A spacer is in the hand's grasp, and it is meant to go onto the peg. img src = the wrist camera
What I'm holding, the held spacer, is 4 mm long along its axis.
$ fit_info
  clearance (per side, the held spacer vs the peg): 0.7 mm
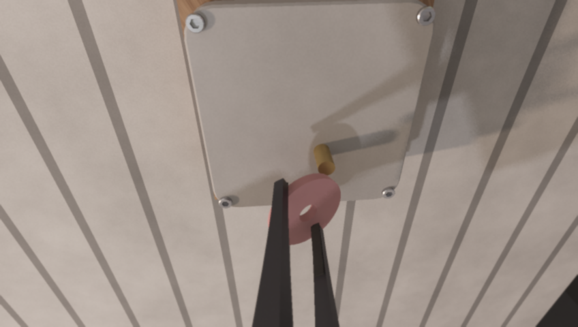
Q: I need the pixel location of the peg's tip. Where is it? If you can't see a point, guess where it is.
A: (326, 168)
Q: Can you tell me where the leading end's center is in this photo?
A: (302, 207)
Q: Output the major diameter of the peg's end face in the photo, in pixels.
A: 17
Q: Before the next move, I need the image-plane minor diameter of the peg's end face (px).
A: 14
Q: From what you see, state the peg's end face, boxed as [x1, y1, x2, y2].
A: [318, 161, 335, 175]
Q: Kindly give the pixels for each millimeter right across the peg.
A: 2.3
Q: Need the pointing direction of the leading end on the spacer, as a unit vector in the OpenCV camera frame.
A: [-0.53, -0.51, 0.68]
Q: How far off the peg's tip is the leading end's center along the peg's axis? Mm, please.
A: 10.3 mm
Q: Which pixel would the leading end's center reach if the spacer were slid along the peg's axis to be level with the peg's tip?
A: (300, 191)
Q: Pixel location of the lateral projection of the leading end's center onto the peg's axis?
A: (330, 183)
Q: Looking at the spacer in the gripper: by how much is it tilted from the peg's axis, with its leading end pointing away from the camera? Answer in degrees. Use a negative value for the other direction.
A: -8
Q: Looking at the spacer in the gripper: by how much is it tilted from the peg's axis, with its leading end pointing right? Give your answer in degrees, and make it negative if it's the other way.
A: -27
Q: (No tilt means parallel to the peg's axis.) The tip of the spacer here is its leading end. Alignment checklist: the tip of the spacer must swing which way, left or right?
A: right
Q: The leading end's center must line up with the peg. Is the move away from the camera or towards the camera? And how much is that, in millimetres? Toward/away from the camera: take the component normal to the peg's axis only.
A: 9.7 mm towards
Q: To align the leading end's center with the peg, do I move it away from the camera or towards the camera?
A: towards
